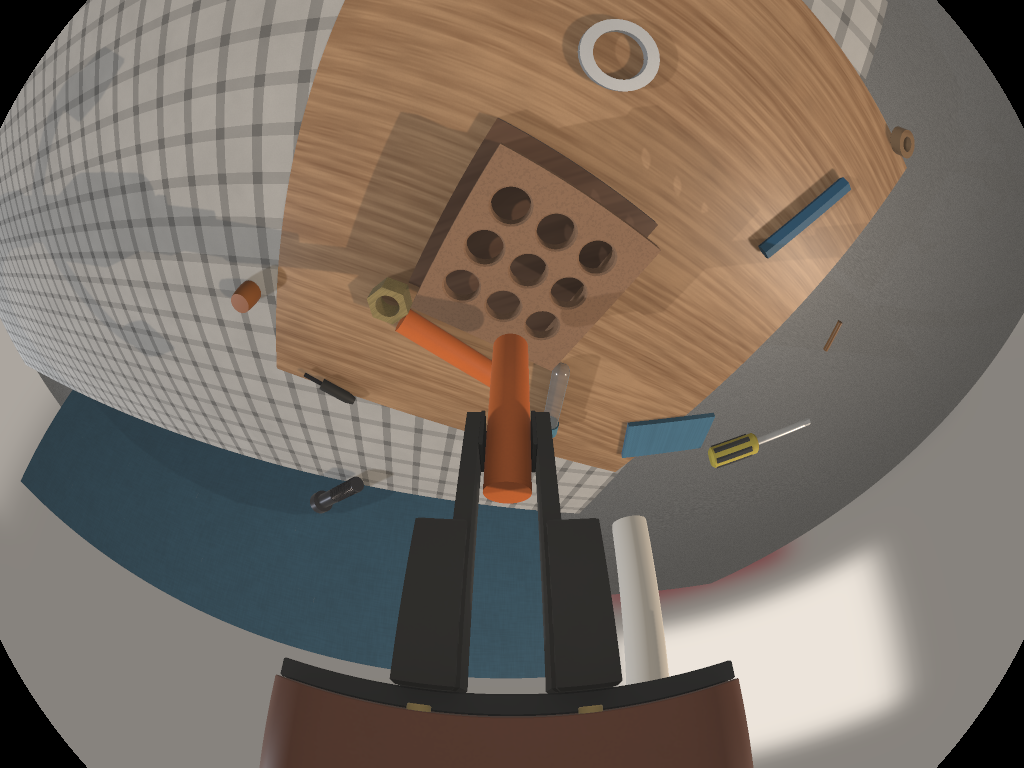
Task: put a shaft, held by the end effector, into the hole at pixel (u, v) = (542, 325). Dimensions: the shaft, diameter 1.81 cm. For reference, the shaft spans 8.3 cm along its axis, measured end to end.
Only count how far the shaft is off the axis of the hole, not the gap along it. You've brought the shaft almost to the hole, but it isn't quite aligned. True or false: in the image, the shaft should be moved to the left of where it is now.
False
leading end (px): x=510, y=347
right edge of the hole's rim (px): x=558, y=325
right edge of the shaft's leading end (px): x=528, y=346
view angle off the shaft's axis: 40 degrees
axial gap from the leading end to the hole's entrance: 18.0 mm
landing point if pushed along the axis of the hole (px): x=510, y=326
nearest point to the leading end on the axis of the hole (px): x=544, y=346
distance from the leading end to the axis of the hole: 17.4 mm
